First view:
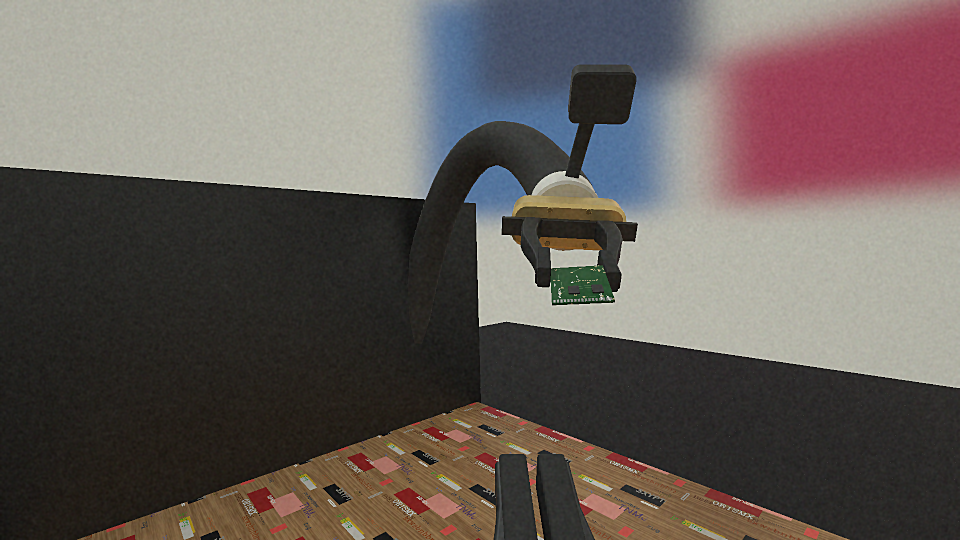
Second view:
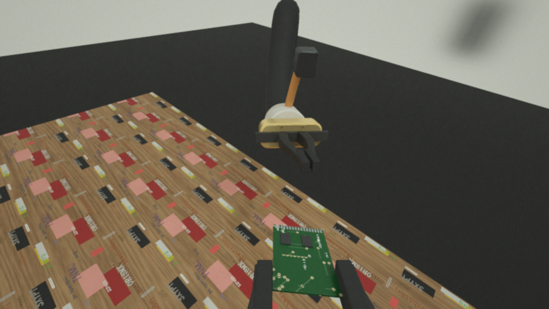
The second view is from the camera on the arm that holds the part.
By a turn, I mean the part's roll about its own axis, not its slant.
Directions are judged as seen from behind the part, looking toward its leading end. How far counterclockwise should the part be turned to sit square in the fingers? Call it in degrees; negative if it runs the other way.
+8

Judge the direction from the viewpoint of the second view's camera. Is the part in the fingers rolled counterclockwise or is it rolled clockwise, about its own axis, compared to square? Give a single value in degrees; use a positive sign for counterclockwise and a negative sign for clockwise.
-8

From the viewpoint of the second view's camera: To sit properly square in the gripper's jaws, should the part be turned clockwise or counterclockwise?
Counterclockwise
